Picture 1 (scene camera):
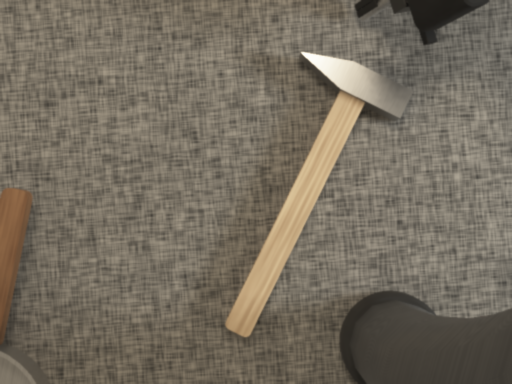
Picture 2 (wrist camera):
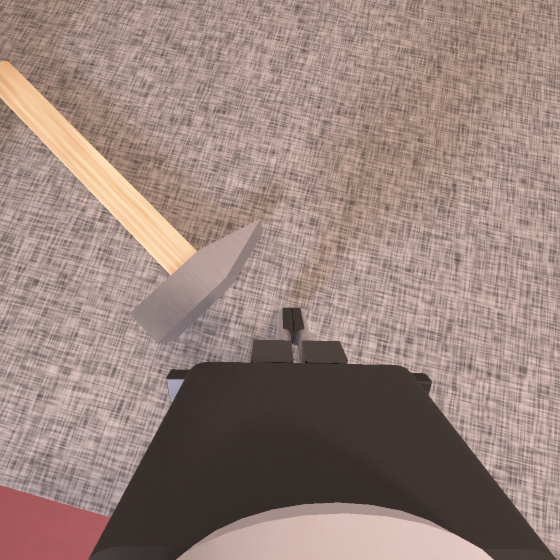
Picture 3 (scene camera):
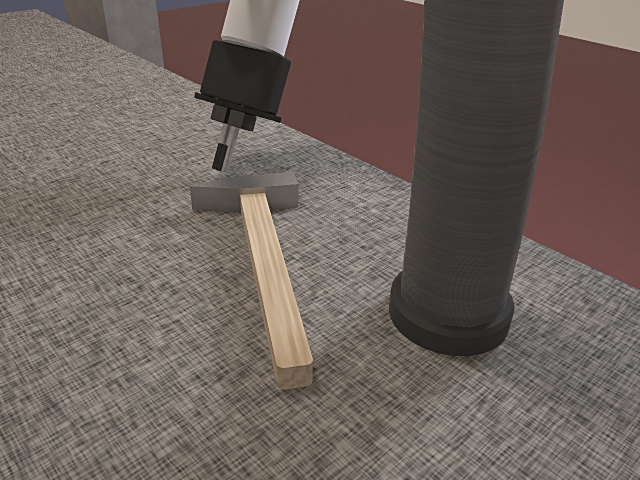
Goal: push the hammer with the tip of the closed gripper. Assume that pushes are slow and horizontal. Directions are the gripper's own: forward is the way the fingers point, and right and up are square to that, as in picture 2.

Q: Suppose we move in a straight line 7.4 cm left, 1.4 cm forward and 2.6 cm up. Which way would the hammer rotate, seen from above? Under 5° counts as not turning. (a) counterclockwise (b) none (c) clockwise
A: b

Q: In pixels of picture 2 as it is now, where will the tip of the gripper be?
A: (186, 271)

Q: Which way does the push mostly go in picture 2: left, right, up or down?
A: left

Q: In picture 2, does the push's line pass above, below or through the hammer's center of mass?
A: Through it
